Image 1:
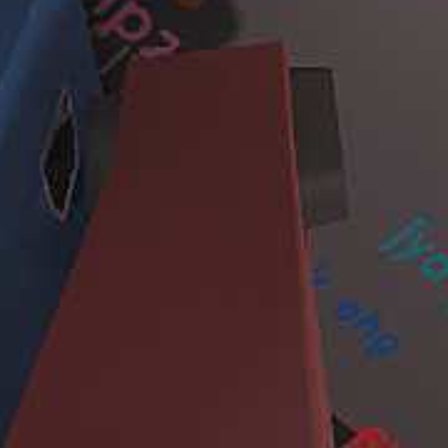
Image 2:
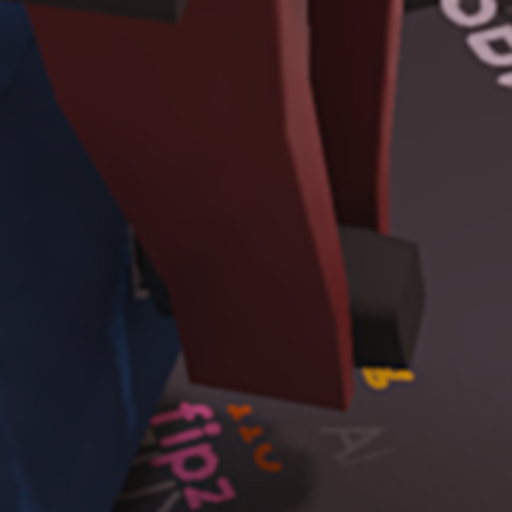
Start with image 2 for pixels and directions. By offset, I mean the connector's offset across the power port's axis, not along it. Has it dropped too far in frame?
Yes

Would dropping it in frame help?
No

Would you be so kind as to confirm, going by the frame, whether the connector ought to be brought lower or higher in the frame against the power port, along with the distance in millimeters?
Higher, 4.4 mm

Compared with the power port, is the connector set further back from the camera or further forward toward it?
Further forward

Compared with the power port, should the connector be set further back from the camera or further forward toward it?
Further back
